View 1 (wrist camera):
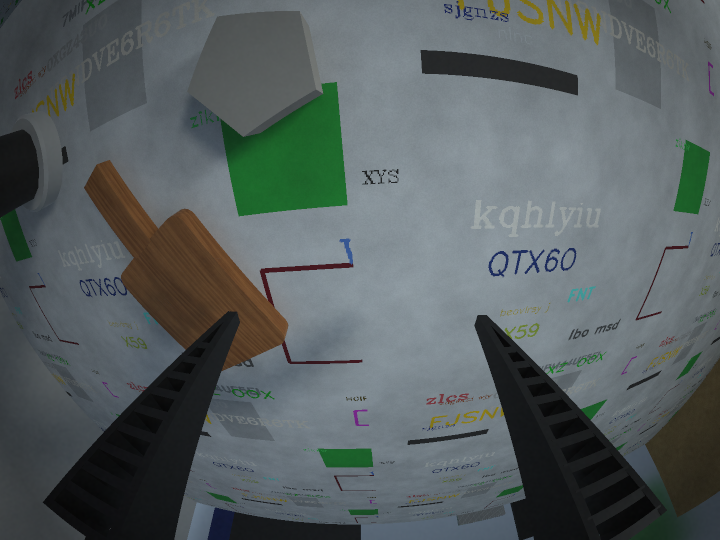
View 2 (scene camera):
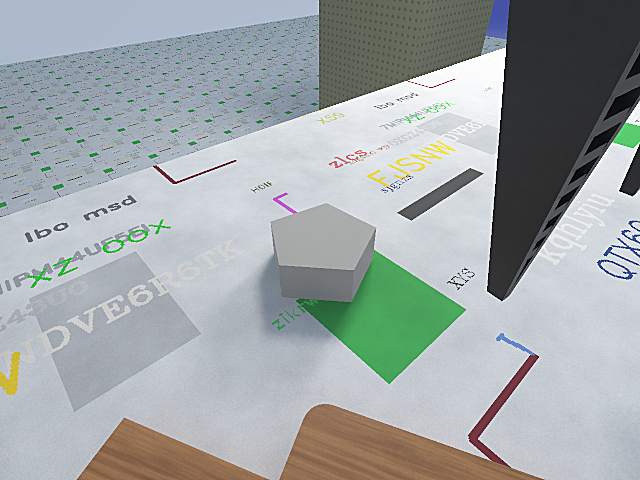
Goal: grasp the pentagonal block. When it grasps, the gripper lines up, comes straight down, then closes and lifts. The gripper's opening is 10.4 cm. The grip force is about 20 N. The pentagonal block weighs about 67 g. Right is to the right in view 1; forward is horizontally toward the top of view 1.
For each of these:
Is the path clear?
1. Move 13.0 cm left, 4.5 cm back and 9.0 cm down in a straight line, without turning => No.
